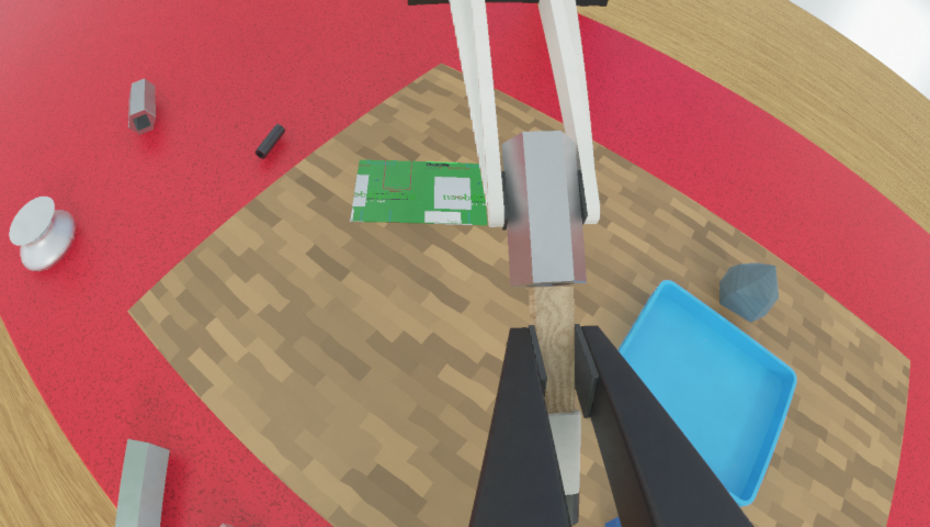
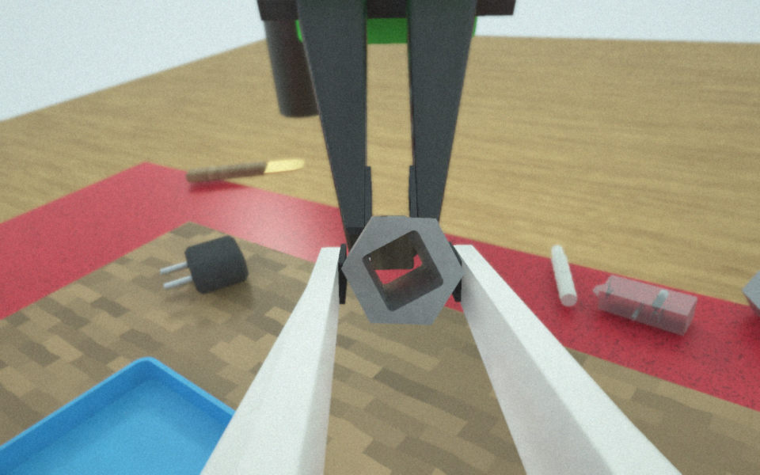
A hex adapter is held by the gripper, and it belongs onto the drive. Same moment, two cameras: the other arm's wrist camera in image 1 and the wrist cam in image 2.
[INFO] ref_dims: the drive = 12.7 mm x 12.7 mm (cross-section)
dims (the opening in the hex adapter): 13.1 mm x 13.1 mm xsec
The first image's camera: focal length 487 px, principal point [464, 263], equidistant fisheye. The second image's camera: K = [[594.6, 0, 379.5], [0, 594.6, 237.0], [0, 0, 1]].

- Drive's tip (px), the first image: [550, 288]
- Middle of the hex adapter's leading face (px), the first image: [548, 285]
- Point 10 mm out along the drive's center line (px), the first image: [549, 257]
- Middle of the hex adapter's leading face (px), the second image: [392, 255]
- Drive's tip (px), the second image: [391, 248]
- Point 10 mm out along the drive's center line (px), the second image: [392, 250]
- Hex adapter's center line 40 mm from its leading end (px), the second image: [400, 267]
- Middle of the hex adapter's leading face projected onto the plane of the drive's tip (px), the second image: [392, 254]
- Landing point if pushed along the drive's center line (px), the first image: [549, 288]
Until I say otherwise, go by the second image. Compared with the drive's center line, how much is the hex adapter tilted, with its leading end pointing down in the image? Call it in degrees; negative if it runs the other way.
1
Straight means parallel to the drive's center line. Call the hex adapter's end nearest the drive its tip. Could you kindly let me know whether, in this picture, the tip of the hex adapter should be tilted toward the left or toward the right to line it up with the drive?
The tip should be tilted toward the right.
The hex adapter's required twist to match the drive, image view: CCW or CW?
CW
